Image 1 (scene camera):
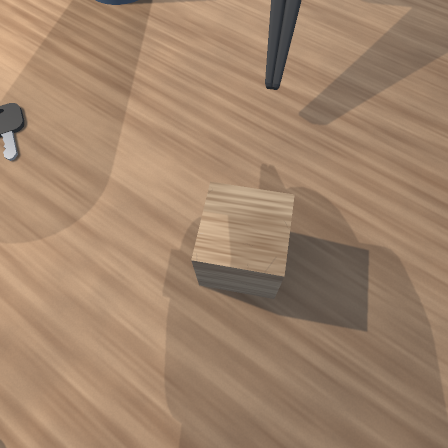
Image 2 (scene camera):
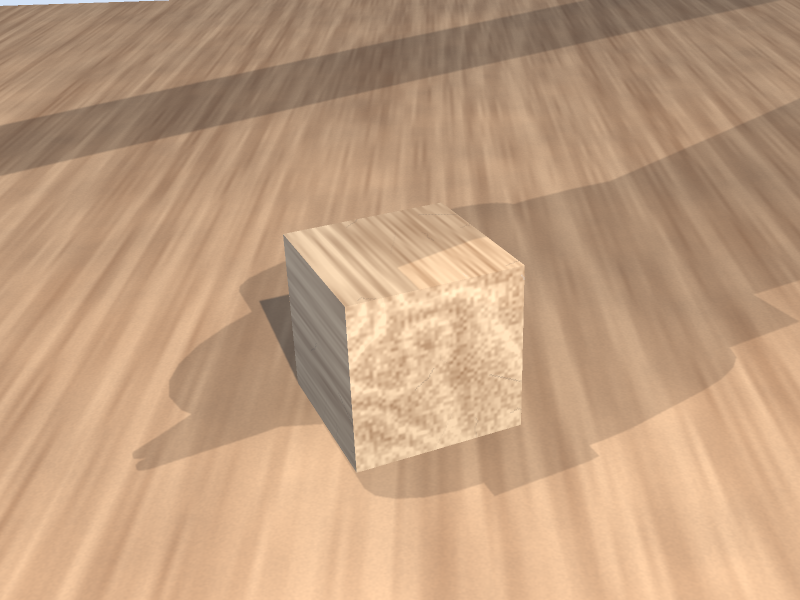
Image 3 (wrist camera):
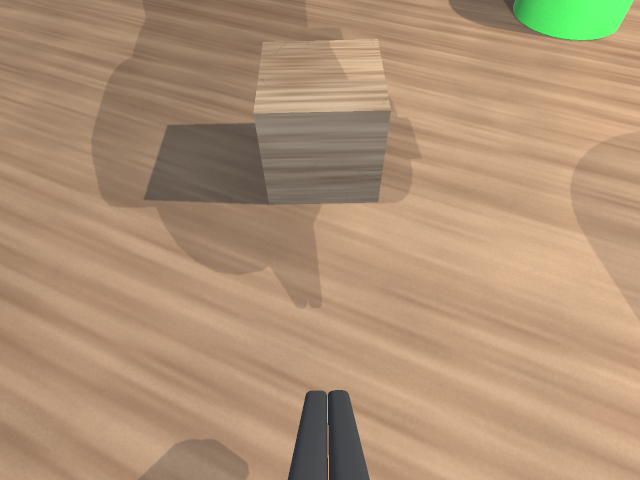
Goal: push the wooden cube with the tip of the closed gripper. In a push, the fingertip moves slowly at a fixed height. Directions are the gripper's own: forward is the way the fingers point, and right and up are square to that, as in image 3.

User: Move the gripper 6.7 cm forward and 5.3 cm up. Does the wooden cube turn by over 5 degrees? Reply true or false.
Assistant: false
